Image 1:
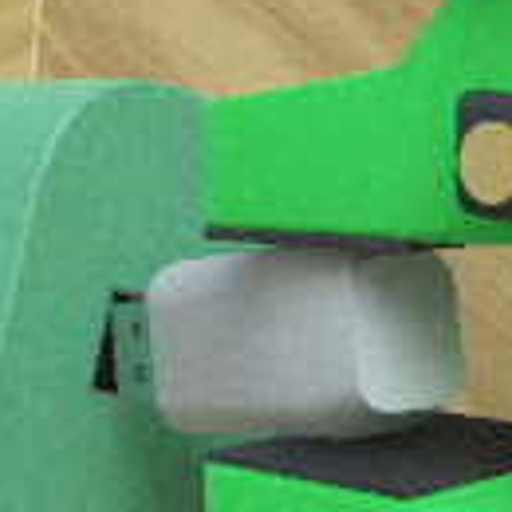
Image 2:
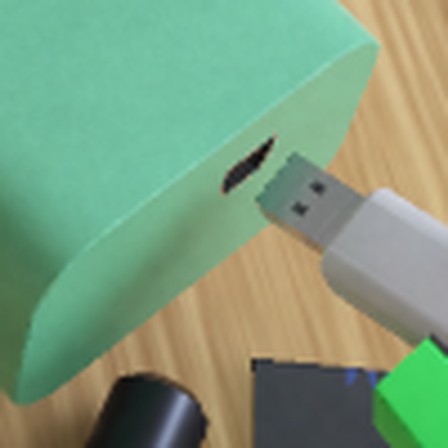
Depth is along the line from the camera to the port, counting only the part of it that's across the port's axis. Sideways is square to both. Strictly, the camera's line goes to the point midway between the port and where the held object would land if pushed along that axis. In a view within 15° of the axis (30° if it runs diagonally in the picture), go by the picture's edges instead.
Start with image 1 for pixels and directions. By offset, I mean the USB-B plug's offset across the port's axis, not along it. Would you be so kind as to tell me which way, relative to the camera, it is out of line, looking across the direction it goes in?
Toward the camera
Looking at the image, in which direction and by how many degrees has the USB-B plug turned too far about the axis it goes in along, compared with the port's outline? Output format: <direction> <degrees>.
counterclockwise 17
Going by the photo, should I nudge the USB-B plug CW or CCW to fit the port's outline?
Nudge it 17° CW.
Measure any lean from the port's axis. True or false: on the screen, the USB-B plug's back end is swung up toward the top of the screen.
True
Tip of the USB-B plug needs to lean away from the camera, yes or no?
No
